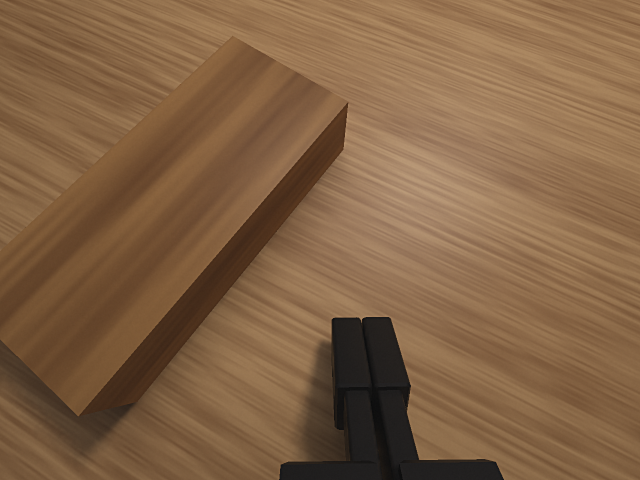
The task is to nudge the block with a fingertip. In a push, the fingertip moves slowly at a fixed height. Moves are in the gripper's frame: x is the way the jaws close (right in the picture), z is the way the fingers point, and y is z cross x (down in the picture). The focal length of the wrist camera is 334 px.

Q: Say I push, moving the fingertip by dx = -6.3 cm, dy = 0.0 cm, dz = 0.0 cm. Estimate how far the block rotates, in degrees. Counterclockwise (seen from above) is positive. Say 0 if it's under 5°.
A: -20

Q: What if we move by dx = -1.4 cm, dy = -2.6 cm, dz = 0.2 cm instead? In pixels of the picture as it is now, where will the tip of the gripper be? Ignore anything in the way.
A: [305, 245]

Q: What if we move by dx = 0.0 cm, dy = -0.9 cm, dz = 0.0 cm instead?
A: [363, 308]
